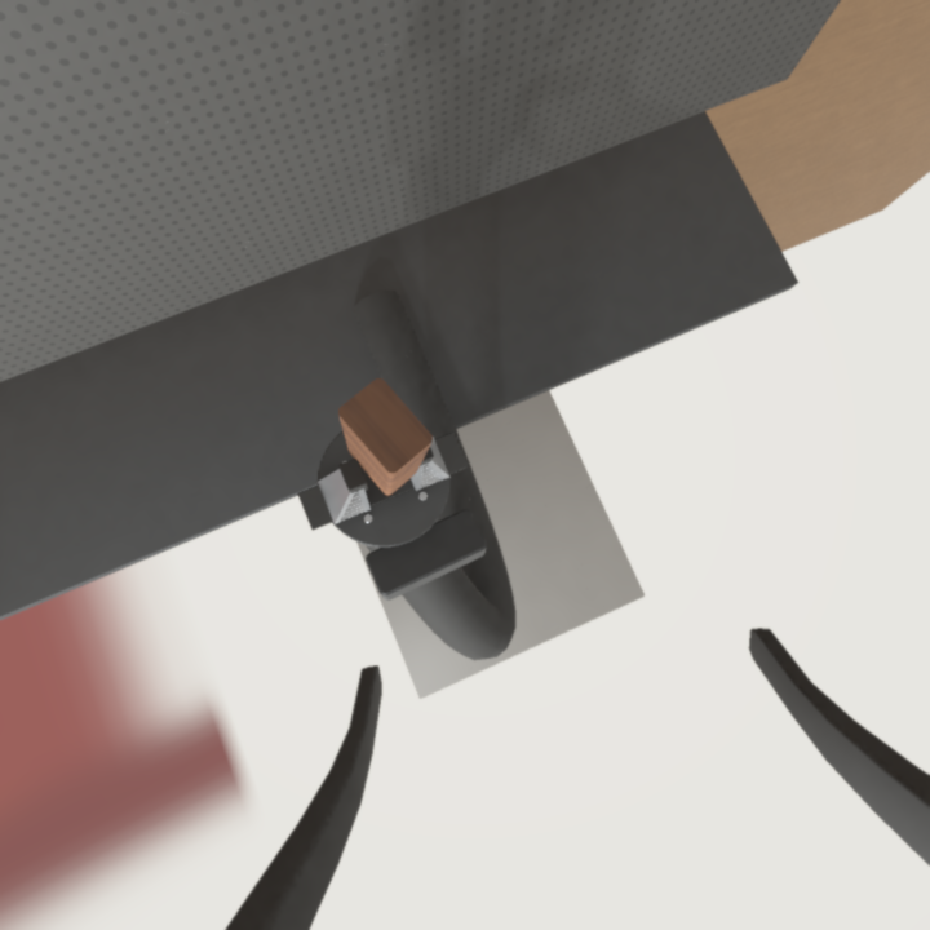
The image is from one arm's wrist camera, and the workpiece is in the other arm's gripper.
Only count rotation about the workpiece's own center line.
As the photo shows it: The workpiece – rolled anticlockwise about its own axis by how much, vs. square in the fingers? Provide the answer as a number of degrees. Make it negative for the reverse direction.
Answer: 18
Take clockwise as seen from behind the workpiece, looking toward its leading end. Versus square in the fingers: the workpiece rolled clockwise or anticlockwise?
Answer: clockwise
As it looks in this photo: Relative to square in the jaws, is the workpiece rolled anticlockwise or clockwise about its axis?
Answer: anticlockwise
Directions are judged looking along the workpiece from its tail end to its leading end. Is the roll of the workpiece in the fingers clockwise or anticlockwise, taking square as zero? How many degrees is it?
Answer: clockwise, 18 deg
